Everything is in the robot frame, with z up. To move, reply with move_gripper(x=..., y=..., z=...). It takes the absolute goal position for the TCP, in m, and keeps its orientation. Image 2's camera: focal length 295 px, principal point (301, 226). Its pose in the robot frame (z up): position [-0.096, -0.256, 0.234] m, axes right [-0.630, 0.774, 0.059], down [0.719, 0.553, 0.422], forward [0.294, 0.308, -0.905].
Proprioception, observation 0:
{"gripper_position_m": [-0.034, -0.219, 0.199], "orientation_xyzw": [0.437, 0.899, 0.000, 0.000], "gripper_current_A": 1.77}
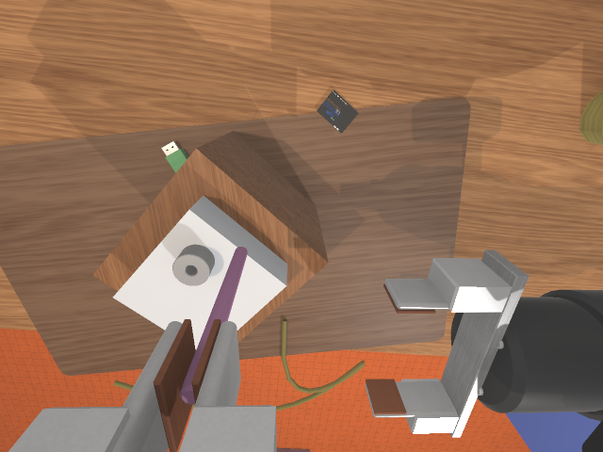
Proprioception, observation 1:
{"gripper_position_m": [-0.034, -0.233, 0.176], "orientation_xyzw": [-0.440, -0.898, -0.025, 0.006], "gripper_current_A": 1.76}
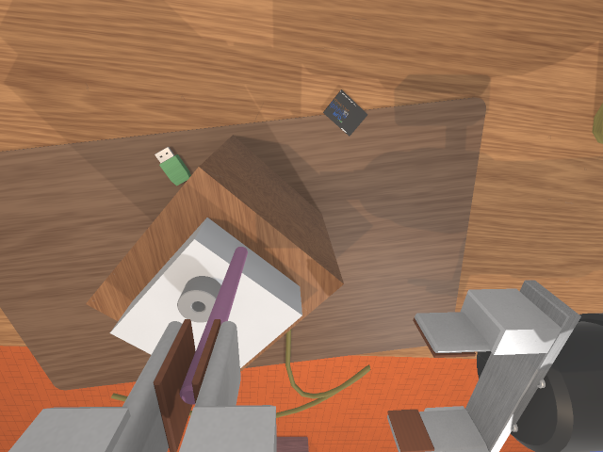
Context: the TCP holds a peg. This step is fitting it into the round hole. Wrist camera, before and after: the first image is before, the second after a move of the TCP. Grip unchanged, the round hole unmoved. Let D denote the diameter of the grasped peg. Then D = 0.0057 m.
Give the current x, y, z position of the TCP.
[-0.034, -0.233, 0.176]
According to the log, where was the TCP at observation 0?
[-0.034, -0.219, 0.199]
